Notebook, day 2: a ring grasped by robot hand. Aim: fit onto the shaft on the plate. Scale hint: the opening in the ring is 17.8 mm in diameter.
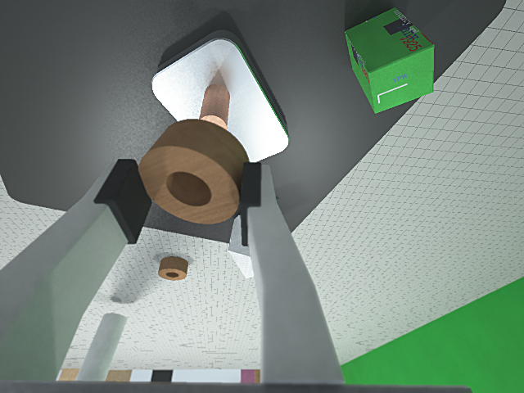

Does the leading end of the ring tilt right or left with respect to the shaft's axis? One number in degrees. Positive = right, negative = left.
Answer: 13
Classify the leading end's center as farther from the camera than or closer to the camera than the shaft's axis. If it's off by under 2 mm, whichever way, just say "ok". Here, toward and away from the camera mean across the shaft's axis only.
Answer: Closer
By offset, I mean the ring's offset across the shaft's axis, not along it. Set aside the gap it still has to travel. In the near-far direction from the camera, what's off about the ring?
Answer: It's too near the camera.
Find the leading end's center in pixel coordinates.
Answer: (205, 160)
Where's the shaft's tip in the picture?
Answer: (212, 128)
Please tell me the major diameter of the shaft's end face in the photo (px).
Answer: 30
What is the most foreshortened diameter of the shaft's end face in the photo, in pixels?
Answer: 23
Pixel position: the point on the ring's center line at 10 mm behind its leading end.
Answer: (196, 175)
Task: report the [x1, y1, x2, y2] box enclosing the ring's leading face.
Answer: [161, 118, 250, 193]
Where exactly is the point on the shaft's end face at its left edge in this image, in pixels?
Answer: (197, 125)
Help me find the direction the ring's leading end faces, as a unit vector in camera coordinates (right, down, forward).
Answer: [0.19, -0.69, 0.69]
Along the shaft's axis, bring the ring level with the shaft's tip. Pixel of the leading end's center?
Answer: (215, 99)
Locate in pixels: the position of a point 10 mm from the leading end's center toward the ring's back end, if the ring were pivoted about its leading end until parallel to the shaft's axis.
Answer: (202, 177)
